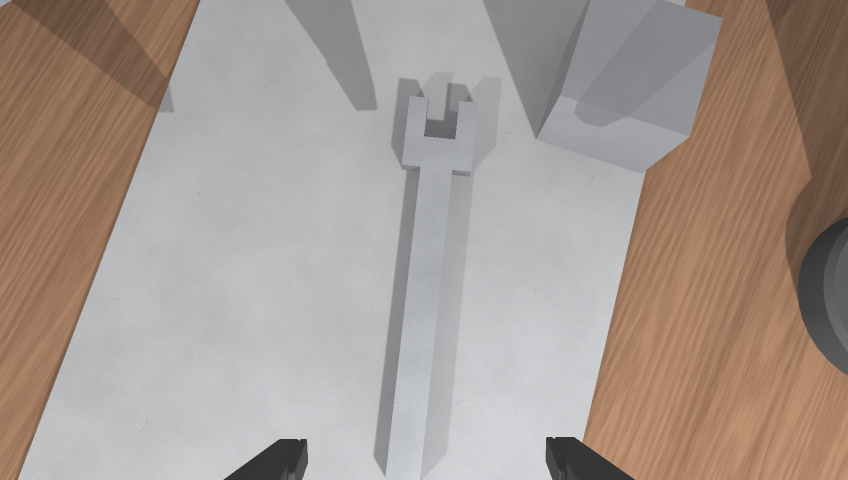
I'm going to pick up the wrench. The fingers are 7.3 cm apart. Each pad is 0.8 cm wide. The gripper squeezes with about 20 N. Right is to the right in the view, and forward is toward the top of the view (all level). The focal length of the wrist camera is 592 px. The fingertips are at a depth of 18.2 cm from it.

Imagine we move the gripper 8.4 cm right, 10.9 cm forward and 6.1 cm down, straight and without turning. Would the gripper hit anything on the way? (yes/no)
no

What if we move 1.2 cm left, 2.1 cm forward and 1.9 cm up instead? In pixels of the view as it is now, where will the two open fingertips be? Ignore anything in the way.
(253, 384) and (512, 382)

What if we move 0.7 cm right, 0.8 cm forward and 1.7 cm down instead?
(340, 416) and (556, 415)

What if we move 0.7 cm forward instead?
(308, 426) and (544, 424)

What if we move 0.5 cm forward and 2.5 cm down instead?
(322, 423) and (530, 421)

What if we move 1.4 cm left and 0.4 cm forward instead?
(262, 437) and (498, 435)

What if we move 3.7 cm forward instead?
(311, 328) and (541, 326)
